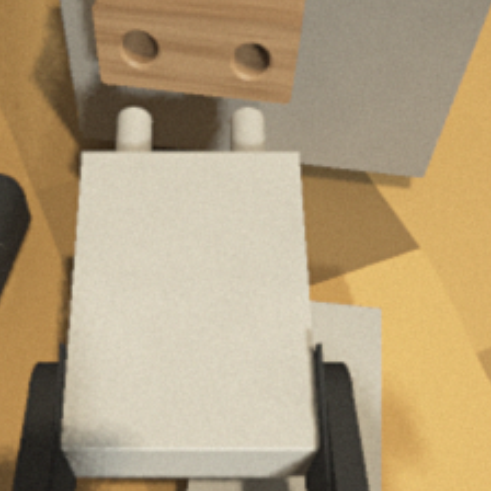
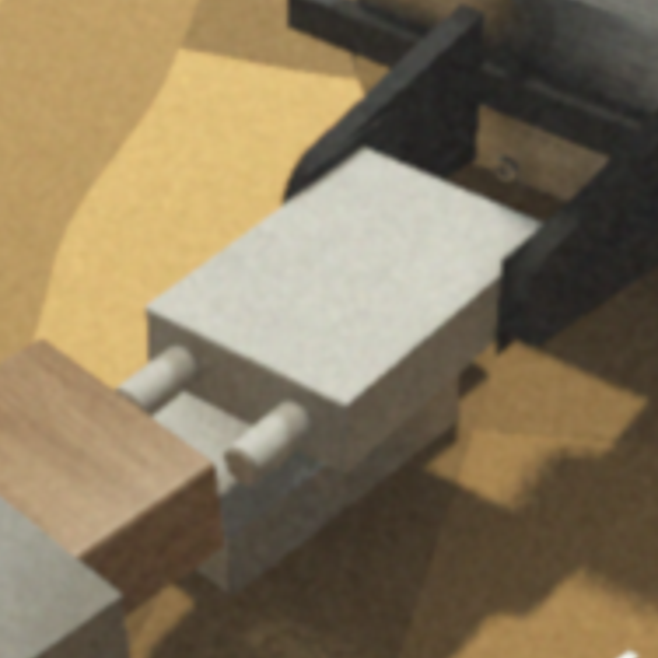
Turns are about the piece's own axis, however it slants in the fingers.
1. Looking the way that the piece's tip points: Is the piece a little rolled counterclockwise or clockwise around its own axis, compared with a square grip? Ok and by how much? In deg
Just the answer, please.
0°
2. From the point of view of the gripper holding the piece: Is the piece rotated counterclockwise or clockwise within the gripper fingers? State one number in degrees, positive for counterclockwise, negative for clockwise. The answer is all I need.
0
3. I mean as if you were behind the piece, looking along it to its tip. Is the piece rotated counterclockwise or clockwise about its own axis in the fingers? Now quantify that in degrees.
0°
